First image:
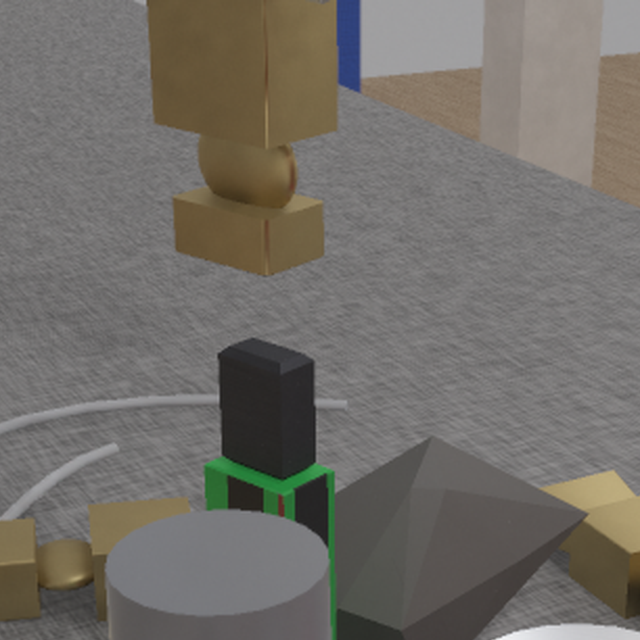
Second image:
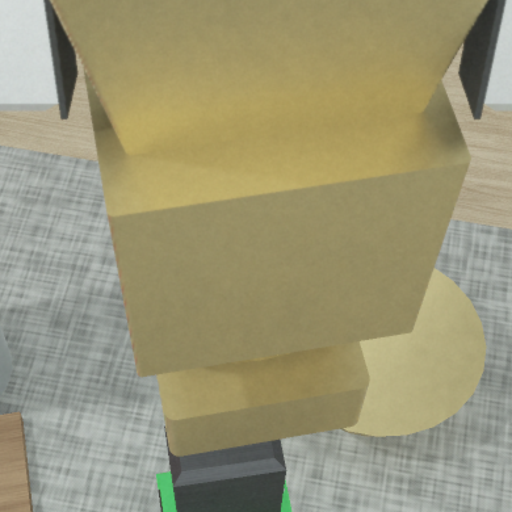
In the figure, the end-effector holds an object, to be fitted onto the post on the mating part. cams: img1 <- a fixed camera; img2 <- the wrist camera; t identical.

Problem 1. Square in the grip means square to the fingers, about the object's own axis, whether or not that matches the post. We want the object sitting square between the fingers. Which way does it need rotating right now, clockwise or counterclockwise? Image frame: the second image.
It needs rotating clockwise, by 11°.
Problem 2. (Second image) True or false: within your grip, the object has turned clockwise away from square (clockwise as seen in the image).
False
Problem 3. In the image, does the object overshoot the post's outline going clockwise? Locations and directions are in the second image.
No.
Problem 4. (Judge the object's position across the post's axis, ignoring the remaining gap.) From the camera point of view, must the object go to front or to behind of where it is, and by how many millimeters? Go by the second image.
To front, 1 mm
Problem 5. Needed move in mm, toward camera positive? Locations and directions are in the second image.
1 mm
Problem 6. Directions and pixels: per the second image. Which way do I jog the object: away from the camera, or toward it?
toward
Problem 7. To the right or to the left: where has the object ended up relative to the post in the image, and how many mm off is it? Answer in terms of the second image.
To the right, 5 mm
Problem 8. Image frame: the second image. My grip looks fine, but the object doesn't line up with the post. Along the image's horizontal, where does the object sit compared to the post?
To the right of it.
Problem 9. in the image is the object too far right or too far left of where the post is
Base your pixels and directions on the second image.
too far right
